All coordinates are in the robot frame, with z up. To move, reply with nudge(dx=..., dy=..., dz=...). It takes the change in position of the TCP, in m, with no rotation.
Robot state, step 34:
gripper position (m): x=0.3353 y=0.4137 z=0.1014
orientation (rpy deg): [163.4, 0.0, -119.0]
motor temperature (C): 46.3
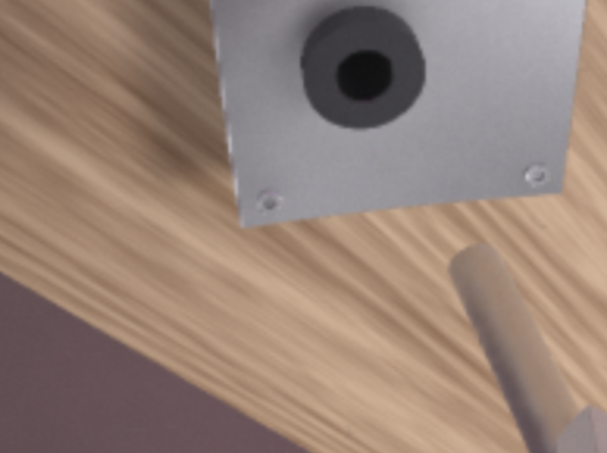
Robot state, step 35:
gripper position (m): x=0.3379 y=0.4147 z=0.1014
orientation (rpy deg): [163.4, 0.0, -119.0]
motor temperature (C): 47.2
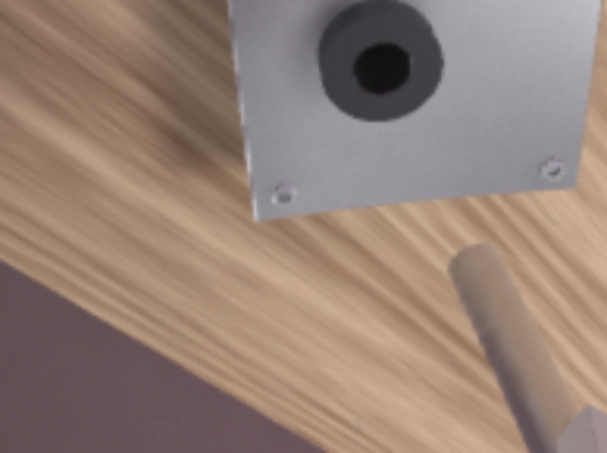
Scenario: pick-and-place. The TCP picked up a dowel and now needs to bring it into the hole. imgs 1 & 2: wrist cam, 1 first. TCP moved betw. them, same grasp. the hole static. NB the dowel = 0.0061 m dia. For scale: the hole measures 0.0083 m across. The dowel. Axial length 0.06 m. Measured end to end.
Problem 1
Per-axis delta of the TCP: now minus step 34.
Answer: x=0.0026 y=0.0010 z=0.0000

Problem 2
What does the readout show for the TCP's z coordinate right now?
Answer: 0.1014 m
